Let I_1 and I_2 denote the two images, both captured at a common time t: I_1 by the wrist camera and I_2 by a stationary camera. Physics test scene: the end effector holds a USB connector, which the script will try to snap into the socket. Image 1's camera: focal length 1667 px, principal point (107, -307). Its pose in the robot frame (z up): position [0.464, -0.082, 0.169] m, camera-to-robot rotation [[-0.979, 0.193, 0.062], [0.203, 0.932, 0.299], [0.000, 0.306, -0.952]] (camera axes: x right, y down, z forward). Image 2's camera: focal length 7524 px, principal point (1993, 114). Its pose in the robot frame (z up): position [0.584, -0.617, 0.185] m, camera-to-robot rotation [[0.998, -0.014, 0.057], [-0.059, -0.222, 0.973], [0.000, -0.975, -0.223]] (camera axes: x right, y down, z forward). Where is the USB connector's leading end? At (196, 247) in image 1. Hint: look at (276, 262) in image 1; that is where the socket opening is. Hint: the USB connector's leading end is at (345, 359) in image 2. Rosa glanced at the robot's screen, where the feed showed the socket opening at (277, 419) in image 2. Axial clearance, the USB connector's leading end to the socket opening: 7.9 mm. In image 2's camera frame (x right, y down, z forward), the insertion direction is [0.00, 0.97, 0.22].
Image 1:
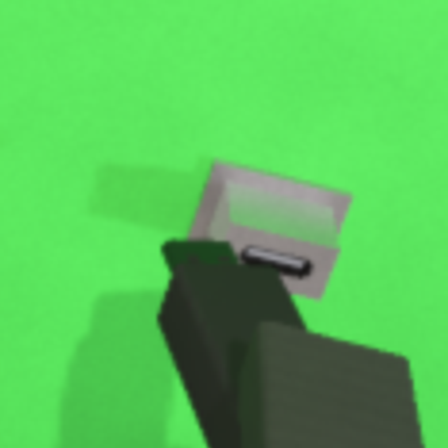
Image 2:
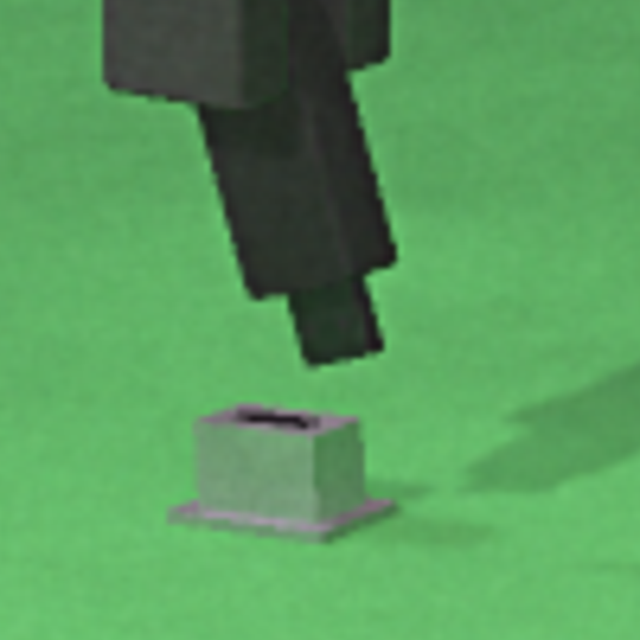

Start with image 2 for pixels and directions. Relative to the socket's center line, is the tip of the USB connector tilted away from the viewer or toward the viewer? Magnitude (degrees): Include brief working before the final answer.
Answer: If it were straight, the USB connector would be seen about 76° from end-on
It's seen about 85° from end-on
Its tail end leans 85 - 76 = 9° away from the viewer, so its tip points toward the viewer
Final answer: Toward, 9°
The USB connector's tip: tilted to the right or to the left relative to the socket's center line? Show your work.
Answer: Tip at (345, 359)
20 mm back along its center line: (285, 139)
If it were straight, that would be at (334, 137)
The difference has a component of 48.9 px to the left
At about 11.75 px/mm, that's 48.9 / 11.75 = 4.2 mm
Its tail end leans asin(4.2 / 20) = 12° that way, so its tip points to the right
Final answer: Right
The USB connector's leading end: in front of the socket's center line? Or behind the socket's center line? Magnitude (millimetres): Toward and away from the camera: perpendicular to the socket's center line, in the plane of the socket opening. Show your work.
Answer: Image 2: tip at (345, 359), socket at (277, 419)
Image 1: tip at (196, 247), socket at (276, 262)
Let g be the gap along the axis, d the offset away from image 2's camera, and s the offset to the right in image 2
s ≈ 6.1 mm
In image 2 it looks 4.9 mm out along the axis: 0.97 g + 0.26 d = 4.9
In image 1 it looks -2.6 mm out along the axis: 0.6 g + 0.78 d + 0.17 s = -2.6
Solving: g = 7.9 mm, d = -10.8 mm
Final answer: In front, 10.8 mm
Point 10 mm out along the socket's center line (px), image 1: (285, 321)
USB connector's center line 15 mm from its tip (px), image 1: (241, 348)
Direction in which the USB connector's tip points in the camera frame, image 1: [-0.25, -0.37, 0.90]
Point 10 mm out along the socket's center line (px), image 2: (271, 310)
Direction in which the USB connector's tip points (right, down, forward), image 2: [0.24, 0.97, 0.11]
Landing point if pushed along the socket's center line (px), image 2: (349, 446)
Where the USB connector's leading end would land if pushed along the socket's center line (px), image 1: (192, 203)
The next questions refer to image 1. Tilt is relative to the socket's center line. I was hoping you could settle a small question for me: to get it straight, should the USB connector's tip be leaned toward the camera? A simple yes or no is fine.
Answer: No
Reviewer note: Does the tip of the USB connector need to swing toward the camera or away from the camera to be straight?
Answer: The tip needs to swing 6° away from the camera.
